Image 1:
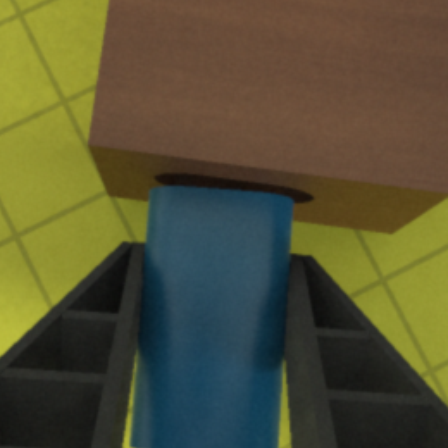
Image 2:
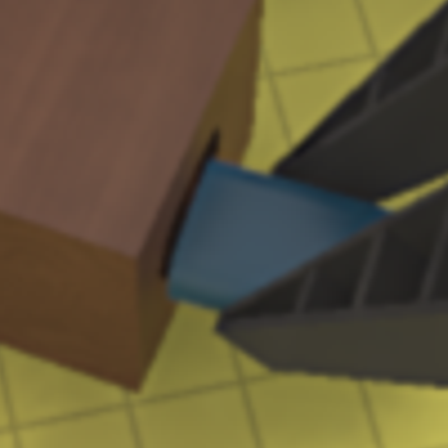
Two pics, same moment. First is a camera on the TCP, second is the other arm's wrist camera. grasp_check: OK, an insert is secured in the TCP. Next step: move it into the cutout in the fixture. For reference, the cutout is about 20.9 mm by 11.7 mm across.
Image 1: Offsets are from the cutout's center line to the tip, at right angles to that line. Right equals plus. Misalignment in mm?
-1.5 mm
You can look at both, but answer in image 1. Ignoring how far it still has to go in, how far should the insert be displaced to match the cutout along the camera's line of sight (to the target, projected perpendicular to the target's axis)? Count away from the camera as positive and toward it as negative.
-2.8 mm
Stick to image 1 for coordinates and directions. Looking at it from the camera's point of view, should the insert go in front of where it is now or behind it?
front
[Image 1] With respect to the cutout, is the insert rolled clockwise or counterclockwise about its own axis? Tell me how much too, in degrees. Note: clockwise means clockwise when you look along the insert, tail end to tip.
0°
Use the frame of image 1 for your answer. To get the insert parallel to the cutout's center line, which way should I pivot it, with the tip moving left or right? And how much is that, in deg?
Right, 3°
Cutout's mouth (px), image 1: (234, 188)
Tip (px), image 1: (221, 196)
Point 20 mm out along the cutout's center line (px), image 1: (214, 342)
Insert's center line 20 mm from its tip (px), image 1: (211, 348)
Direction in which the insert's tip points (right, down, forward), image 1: [0.07, -0.99, 0.13]
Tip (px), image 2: (191, 228)
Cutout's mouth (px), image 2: (190, 204)
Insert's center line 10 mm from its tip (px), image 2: (267, 250)
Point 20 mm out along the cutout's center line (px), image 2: (342, 256)
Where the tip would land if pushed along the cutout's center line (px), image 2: (186, 227)
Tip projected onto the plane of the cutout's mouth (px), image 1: (222, 191)
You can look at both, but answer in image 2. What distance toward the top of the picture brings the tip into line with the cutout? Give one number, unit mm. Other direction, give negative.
2.7
